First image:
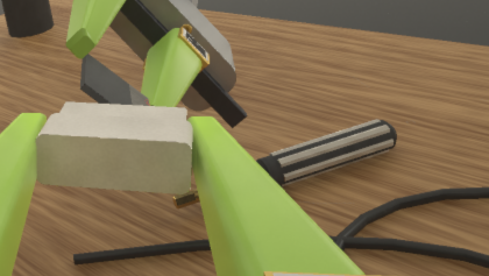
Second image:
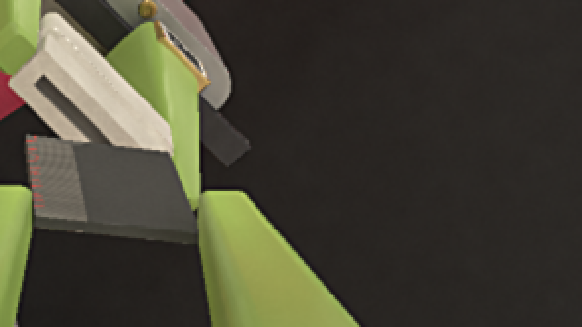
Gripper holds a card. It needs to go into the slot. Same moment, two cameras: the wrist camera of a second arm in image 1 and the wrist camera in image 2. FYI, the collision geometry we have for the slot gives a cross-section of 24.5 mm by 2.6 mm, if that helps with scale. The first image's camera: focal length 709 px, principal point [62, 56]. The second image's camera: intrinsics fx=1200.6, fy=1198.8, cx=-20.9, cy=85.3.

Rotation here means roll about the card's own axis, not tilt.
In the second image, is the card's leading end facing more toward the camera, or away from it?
Away
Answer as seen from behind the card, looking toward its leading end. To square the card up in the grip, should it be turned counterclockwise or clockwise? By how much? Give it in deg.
8° counterclockwise
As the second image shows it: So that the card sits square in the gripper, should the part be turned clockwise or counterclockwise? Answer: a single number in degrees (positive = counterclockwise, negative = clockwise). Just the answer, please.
+8
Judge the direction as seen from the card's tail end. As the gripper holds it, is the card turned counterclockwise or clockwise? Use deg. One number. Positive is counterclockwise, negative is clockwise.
-8
